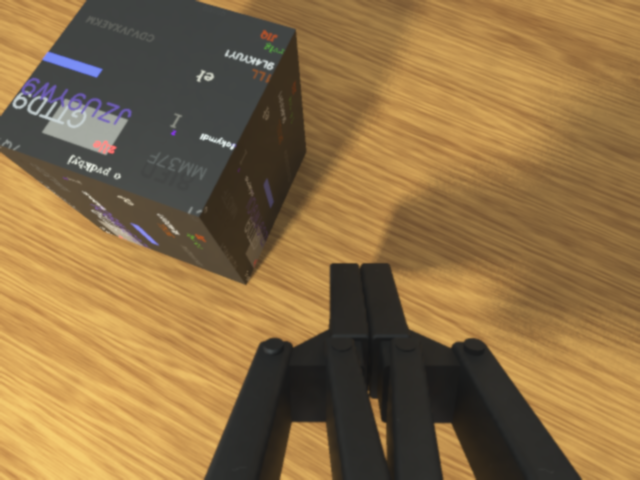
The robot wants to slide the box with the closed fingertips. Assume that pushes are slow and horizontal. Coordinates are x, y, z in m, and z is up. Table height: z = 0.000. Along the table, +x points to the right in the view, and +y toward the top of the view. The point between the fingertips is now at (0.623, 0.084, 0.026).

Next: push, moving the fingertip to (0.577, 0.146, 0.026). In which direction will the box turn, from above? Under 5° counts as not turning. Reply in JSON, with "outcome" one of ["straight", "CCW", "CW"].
{"outcome": "CCW"}

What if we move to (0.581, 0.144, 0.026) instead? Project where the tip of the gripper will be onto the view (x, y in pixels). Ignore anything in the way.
(239, 132)

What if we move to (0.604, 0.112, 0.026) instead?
(299, 209)
